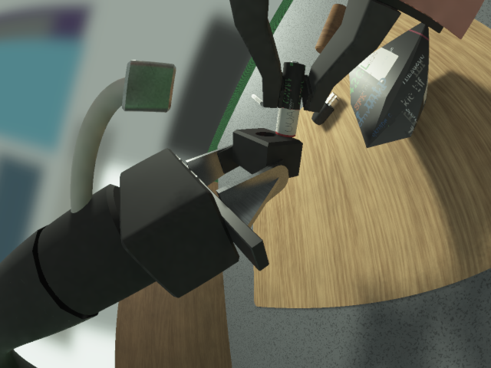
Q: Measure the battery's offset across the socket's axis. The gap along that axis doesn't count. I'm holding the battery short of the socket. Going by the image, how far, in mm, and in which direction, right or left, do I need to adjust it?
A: 13.7 mm, left

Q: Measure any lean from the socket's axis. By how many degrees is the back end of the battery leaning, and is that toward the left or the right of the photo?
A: 3°, toward the right.
